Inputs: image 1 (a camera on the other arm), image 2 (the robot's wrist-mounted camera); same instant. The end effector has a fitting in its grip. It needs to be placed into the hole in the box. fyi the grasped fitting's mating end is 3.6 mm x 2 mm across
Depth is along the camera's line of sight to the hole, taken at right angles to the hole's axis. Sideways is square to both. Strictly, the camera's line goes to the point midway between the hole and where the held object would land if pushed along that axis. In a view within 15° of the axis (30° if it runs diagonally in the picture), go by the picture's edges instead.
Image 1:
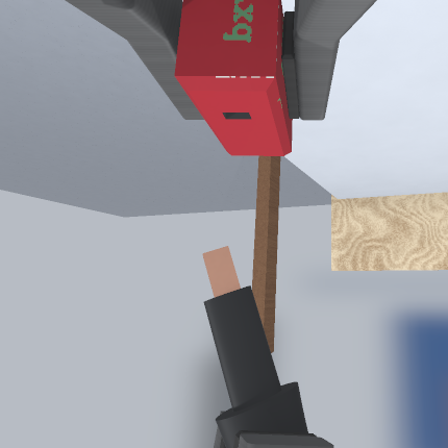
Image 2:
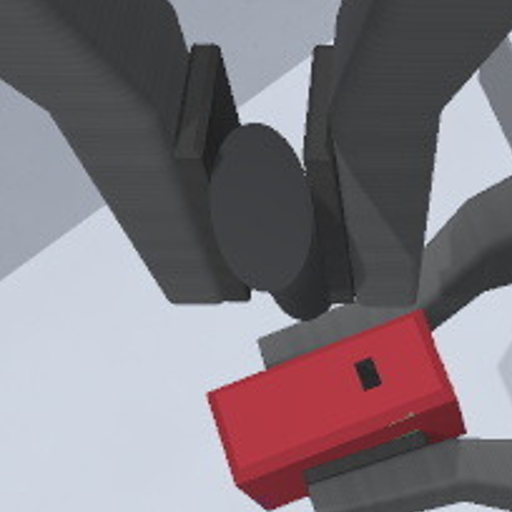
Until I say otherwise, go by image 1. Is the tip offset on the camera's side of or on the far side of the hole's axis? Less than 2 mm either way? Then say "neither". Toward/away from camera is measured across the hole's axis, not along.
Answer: neither
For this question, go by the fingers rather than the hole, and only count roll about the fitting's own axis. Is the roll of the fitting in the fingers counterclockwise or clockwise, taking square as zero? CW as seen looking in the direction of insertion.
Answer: counterclockwise
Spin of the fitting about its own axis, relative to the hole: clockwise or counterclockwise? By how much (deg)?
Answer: 15 degrees clockwise
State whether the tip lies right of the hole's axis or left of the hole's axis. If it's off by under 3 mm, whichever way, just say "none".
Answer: none
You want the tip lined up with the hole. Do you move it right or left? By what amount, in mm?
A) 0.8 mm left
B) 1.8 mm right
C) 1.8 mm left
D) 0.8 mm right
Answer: B
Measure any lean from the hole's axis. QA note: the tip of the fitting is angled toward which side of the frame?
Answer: Left
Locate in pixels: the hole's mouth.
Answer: (237, 115)
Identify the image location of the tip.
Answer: (215, 250)
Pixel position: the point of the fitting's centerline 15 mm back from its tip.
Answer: (246, 359)
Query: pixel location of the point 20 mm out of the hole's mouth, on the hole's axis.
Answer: (228, 246)
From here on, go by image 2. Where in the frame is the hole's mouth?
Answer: (367, 373)
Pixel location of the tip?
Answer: (326, 288)
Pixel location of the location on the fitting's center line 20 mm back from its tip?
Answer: (300, 256)
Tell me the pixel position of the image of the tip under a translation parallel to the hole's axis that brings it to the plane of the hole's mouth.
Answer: (362, 361)
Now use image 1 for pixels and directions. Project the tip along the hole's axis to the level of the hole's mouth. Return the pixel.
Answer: (225, 116)
